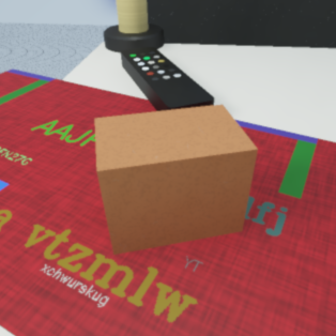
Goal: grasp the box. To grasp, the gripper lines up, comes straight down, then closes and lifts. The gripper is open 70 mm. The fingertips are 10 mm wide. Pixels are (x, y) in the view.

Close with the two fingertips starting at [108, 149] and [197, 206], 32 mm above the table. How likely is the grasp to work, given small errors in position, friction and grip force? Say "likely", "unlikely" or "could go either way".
likely
